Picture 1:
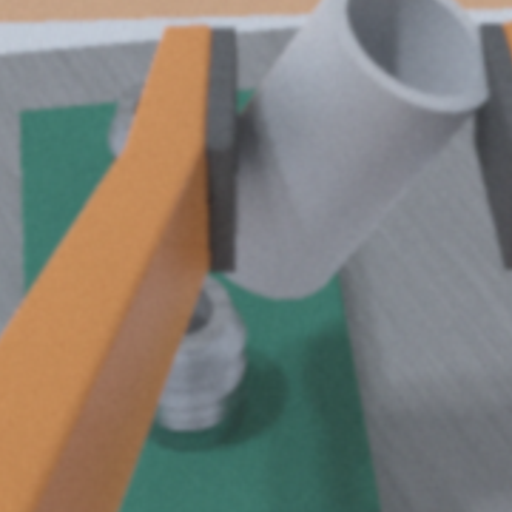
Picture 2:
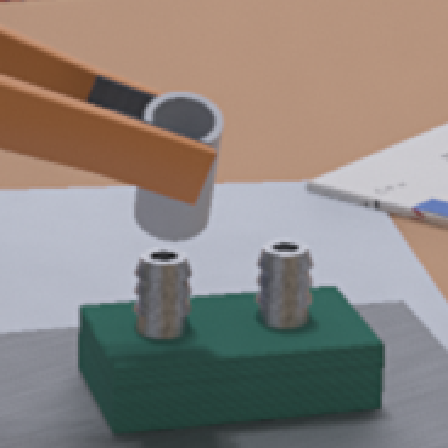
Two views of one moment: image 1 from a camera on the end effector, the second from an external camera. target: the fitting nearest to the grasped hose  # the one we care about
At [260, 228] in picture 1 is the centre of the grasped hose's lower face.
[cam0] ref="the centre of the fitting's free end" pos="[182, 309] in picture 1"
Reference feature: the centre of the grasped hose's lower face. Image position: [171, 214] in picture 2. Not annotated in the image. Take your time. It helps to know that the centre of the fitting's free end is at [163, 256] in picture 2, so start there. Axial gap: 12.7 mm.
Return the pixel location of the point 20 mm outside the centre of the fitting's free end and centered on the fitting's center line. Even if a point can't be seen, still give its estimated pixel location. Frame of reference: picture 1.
[172, 185]
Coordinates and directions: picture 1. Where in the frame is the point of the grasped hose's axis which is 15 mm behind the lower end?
[333, 136]
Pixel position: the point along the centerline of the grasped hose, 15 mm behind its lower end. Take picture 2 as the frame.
[177, 167]
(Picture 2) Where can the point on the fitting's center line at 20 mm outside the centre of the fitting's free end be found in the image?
[165, 171]
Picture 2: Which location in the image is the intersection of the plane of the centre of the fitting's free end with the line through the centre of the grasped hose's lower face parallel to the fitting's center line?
[170, 269]
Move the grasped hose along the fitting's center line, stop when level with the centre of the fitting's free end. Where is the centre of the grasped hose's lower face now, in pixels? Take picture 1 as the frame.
[261, 305]
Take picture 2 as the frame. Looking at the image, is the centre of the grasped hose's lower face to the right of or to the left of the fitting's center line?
Right
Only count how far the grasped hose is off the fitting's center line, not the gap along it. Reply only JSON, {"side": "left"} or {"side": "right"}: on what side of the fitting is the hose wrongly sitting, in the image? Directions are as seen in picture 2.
{"side": "right"}
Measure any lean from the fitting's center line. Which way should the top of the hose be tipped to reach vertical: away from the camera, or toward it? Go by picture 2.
away
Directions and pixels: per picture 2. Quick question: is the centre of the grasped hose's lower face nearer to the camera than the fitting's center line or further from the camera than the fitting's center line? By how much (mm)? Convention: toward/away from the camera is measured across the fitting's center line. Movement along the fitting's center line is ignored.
Nearer, 8.0 mm
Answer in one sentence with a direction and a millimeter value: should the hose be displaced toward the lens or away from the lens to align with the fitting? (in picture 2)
It should be displaced 8.0 mm away from the lens.
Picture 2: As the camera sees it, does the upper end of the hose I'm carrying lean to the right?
Yes
